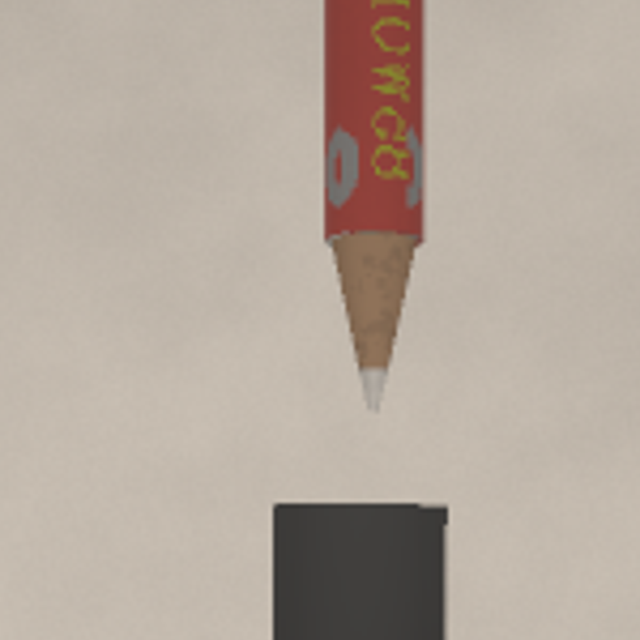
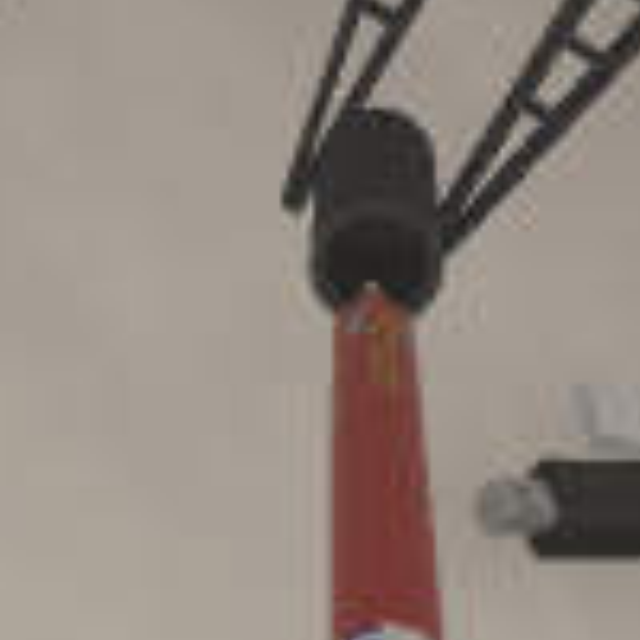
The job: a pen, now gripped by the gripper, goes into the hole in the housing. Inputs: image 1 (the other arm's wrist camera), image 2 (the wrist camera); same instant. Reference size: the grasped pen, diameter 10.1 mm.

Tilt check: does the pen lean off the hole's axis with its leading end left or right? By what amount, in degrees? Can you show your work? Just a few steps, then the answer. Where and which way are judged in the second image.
Leading end at (371, 285)
50 mm back along its center line: (379, 462)
If it were straight, that would be at (369, 471)
The difference has a component of 9.1 px right
At about 9.52 px/mm, that's 9.1 / 9.52 = 1.0 mm
Its tail end leans asin(1.0 / 50) = 1° that way, so its leading end points left
Answer: Left, 1°
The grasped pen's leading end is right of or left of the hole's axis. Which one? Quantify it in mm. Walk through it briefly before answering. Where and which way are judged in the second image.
Leading end at (371, 285), hole at (376, 267)
Gap along the axis ≈ 9.7 mm
Pushed straight in, it lands at (371, 257)
Its miss has a component of 5.1 px left
Scale that way ≈ 7.45 px/mm
Offset = 5.1 / 7.45 = 0.7 mm
Answer: Left, 0.7 mm
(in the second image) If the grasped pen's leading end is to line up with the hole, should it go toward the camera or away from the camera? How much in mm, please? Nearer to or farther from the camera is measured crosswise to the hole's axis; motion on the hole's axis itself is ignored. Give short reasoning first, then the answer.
The second image: leading end at (371, 285), hole at (376, 267)
The first image: leading end at (373, 412), hole at (359, 505)
Let g be the gap along the axis, d the offset away from the second image's camera, and s the offset to the right in the second image
s ≈ -0.7 mm
In the second image it looks 2.3 mm out along the axis: 0.37 g + 0.93 d = 2.3
In the first image it looks 9.7 mm out along the axis: 1.0 g - 0.02 d + 0.01 s = 9.7
Solving: g = 9.7 mm, d = -1.4 mm
Answer: Away, 1.4 mm
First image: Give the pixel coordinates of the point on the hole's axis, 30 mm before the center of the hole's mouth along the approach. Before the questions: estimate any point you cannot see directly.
(362, 214)
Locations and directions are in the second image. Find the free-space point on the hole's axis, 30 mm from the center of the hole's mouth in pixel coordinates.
(376, 362)
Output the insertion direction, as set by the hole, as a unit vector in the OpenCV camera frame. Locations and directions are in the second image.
[0.00, -0.56, 0.83]
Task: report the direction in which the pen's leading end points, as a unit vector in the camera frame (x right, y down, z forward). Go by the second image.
[-0.02, -0.54, 0.84]
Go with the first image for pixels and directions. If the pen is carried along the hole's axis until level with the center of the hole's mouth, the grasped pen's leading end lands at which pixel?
(372, 505)
